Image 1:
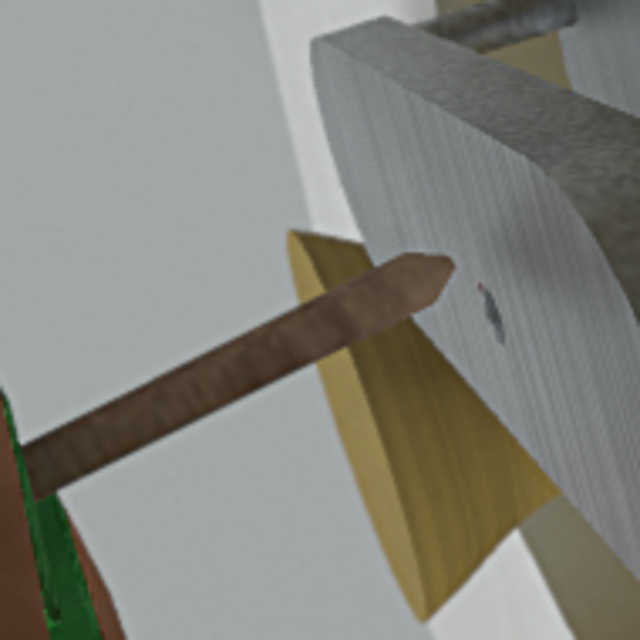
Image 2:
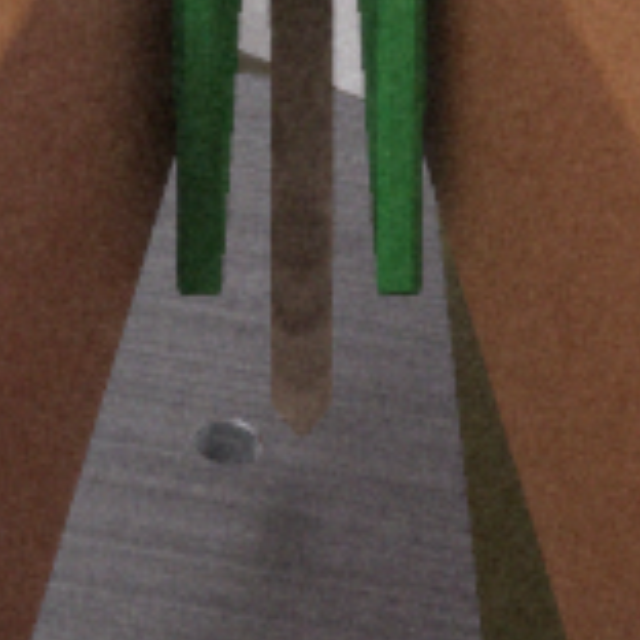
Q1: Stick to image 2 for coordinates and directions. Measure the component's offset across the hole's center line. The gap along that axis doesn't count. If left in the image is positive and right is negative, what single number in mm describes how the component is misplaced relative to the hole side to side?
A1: -5 mm

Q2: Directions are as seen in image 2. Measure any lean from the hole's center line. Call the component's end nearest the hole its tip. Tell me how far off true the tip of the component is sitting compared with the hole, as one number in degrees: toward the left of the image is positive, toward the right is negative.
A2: -8°

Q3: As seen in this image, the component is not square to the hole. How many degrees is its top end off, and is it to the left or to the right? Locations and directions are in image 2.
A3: 8 degrees, to the left

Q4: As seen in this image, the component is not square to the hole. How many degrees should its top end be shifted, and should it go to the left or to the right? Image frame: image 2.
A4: 8 degrees, to the right

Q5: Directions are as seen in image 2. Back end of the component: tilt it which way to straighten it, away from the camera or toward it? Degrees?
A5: Away from the camera, 6°

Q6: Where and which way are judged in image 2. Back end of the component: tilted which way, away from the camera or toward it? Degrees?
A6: Toward the camera, 6°
